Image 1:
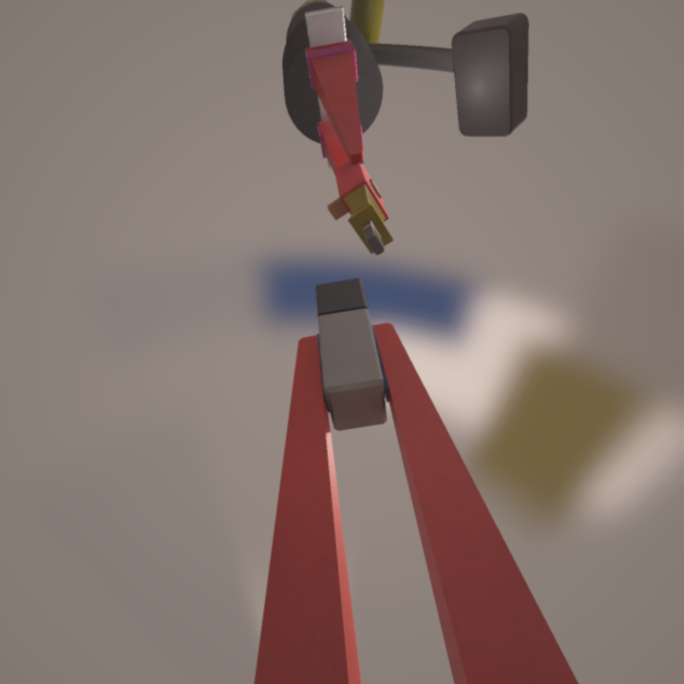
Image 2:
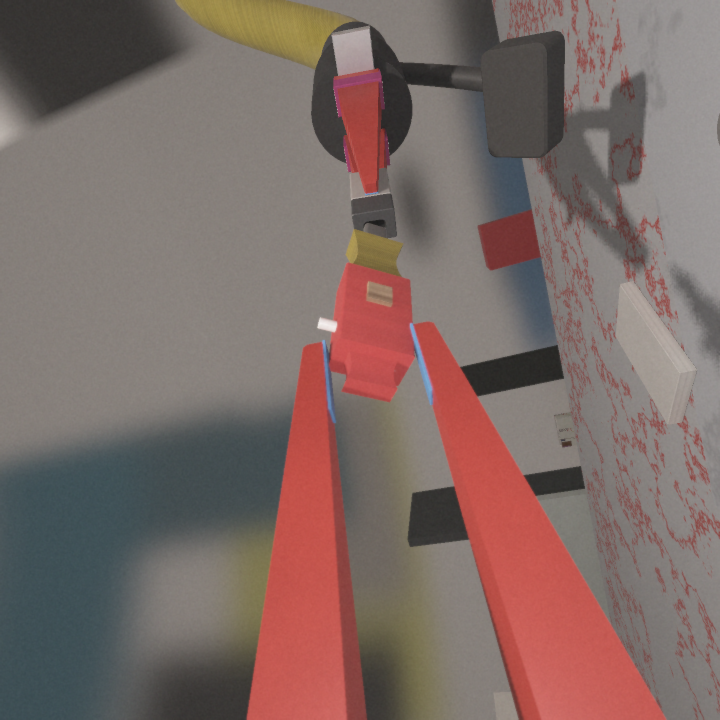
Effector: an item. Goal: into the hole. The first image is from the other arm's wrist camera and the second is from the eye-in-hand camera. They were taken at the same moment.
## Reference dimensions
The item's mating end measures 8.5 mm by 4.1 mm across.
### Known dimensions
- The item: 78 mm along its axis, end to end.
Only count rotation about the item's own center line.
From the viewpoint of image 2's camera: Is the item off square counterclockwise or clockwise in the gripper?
clockwise
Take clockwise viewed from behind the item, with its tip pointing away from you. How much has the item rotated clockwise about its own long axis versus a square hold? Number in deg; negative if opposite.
25
